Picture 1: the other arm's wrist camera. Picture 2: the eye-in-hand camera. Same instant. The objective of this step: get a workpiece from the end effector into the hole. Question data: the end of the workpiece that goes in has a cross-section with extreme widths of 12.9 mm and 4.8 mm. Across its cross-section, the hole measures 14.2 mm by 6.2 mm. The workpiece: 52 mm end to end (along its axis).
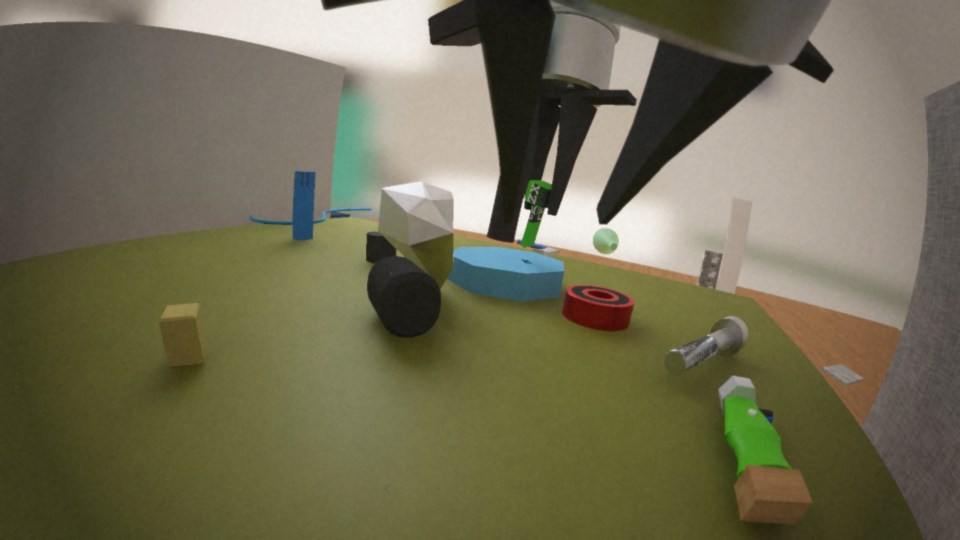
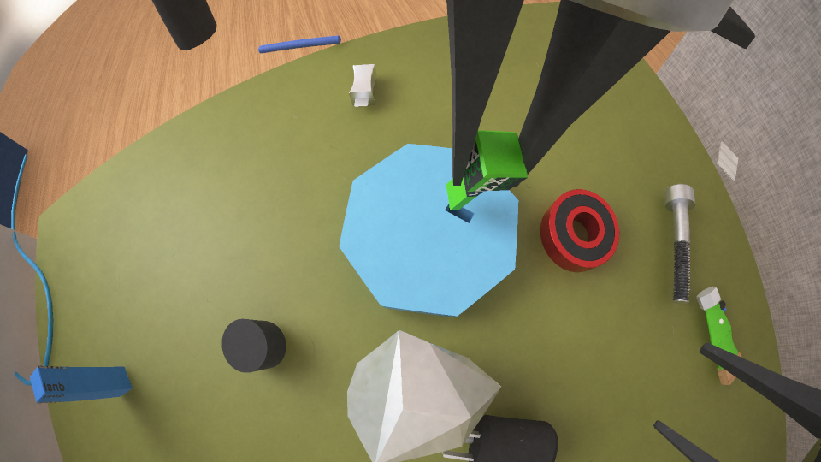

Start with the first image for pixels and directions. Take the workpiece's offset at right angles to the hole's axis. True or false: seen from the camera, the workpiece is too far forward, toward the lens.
False
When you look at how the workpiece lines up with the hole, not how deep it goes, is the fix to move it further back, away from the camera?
No
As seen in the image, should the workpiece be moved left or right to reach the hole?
Right
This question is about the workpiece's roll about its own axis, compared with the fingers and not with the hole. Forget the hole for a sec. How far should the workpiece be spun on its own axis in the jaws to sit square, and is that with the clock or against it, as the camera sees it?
7 degrees with the clock
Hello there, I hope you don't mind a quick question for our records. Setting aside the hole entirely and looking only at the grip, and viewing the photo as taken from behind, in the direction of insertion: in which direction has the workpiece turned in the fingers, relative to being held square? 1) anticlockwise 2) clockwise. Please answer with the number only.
1
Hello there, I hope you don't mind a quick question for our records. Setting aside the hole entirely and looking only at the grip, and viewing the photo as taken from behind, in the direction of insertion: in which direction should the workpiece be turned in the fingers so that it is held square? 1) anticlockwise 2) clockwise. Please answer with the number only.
2
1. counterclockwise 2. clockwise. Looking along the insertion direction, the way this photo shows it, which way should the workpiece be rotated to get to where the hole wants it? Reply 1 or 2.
1
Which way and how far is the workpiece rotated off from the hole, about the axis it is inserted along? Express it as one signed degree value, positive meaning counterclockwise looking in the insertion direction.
-52°
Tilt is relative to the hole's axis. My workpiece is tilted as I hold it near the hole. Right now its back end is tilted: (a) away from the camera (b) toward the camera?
b
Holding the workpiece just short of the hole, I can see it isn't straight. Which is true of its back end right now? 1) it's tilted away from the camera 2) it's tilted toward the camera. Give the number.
2
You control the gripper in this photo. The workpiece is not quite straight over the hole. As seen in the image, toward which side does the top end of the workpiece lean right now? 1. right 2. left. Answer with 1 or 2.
1
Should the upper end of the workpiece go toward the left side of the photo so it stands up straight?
Yes
